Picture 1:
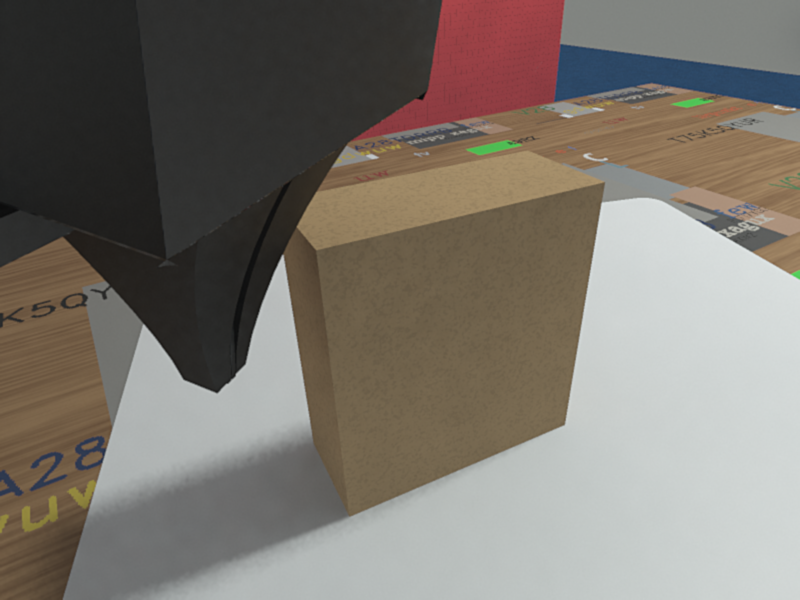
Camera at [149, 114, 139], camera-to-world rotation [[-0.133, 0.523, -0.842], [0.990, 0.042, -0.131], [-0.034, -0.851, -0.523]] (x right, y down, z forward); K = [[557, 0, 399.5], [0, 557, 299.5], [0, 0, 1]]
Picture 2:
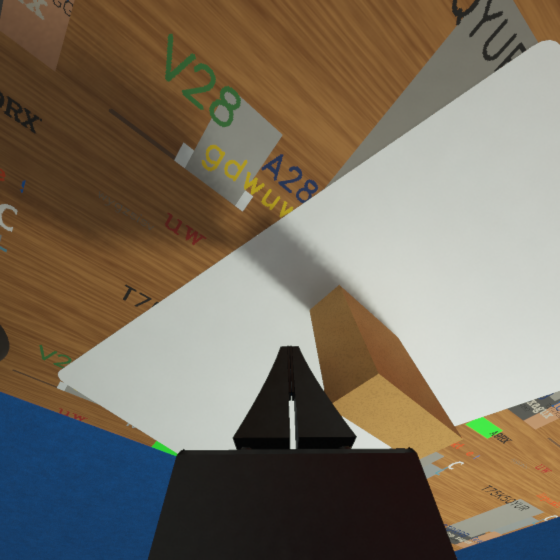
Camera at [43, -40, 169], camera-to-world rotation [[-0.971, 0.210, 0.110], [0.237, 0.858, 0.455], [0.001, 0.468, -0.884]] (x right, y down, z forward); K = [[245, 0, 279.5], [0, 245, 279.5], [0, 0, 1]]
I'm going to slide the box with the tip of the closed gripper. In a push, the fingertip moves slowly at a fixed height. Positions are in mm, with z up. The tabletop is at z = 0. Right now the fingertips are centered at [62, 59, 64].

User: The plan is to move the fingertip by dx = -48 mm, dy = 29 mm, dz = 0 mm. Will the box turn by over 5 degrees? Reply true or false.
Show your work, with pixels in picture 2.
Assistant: The push goes from [289, 349] to [377, 370].
In picture 2, it goes mostly right.
The center of mass is at [372, 363]. Projected to the push's height, it's at [382, 387].
The push's line passes above the center of mass.
Pushing right, above the center of mass, turns it clockwise.
Answer: true

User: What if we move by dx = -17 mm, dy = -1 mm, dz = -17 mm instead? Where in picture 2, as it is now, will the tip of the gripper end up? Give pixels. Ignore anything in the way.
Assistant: [313, 324]
